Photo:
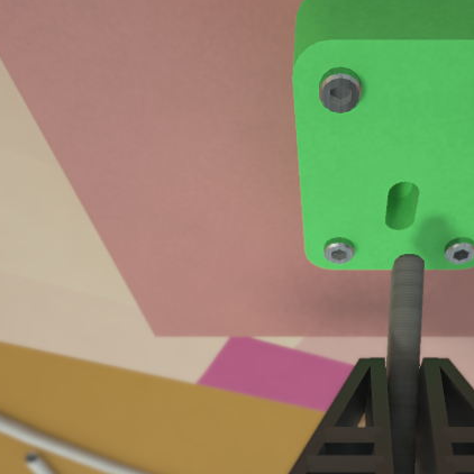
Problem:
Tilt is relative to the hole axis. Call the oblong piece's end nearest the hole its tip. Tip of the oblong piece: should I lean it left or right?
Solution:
Left.

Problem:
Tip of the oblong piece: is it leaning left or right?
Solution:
Right.

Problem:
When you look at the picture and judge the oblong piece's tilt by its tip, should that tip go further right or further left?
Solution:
The tip should go further left.

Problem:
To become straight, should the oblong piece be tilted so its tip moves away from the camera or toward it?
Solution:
It should be tilted so its tip moves away from the camera.

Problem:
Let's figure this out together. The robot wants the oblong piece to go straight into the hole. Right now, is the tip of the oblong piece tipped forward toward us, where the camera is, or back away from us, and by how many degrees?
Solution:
Forward toward us, 20 degrees.

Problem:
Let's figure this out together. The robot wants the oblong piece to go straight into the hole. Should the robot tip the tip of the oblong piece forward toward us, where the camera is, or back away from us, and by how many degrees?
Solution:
Back away from us, 20 degrees.

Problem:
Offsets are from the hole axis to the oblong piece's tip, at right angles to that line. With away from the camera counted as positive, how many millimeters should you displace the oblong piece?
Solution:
-3 mm
